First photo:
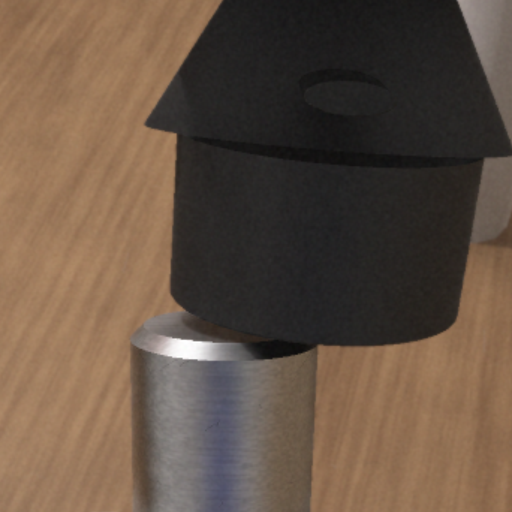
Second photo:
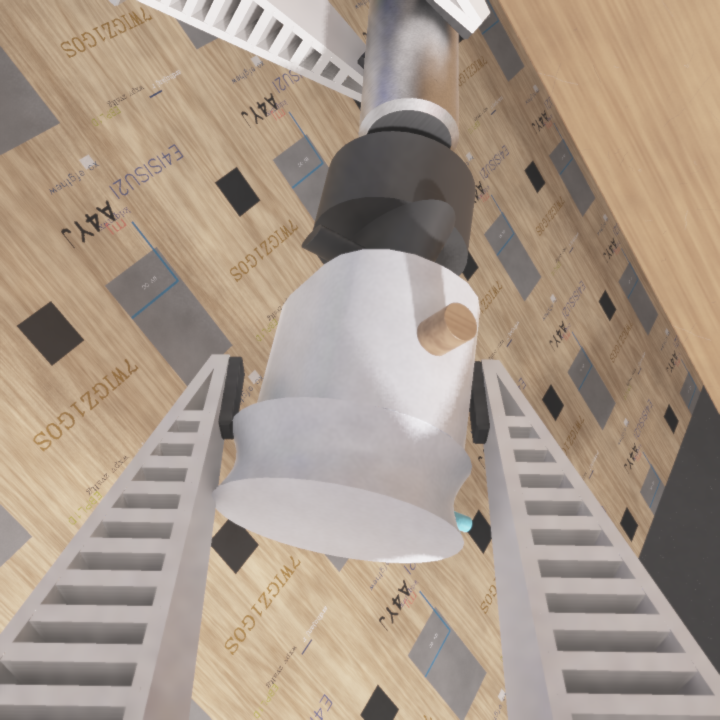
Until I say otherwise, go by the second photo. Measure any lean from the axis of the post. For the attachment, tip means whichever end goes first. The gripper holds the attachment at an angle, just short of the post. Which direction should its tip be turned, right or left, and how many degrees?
Left, 6.5 degrees
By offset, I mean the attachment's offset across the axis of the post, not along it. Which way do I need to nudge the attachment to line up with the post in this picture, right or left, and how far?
Right, 1.1 mm
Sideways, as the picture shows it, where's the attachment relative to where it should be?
Too far left
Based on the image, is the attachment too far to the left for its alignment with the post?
Yes
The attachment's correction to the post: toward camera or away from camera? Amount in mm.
Toward camera, 10.7 mm.
